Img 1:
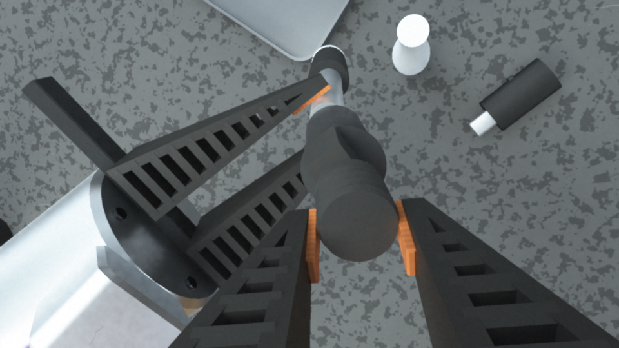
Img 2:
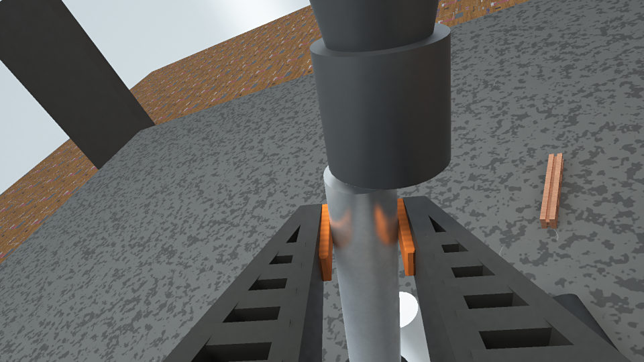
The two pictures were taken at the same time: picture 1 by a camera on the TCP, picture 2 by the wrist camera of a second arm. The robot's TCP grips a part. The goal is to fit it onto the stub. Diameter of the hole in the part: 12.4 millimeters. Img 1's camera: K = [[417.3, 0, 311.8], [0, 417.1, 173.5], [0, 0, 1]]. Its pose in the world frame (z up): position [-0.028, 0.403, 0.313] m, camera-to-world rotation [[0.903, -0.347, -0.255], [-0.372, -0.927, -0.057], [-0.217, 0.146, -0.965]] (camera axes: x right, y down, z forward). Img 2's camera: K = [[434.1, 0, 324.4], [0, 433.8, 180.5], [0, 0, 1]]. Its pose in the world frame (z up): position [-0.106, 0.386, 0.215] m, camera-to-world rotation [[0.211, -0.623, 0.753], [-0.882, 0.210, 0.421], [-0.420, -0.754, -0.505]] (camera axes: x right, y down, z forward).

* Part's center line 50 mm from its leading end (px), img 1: (349, 191)

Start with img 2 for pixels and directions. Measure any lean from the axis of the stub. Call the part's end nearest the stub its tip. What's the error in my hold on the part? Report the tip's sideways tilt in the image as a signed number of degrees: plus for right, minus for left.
2°
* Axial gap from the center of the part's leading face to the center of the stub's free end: 2 mm

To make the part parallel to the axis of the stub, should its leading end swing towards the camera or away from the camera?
Away

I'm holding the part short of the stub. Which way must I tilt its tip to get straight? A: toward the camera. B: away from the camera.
B

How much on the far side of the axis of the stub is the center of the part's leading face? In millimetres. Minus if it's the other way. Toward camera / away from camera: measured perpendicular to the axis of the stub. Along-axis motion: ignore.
0
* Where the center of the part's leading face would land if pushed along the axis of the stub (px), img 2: (388, 171)
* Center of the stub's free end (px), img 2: (359, 172)
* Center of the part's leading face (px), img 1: (334, 133)
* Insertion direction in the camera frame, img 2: [0.11, 0.81, 0.57]
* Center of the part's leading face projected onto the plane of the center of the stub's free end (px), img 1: (334, 131)
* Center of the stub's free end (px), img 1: (327, 119)
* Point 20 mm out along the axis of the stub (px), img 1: (326, 140)
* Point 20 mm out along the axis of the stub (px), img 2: (349, 48)
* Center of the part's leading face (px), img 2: (388, 159)
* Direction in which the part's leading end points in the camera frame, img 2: [0.15, 0.86, 0.49]

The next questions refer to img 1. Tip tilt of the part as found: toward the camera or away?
As found, the tip is tilted 5° away from the camera.

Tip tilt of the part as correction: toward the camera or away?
As correction, the tip should be tilted 5° toward the camera.
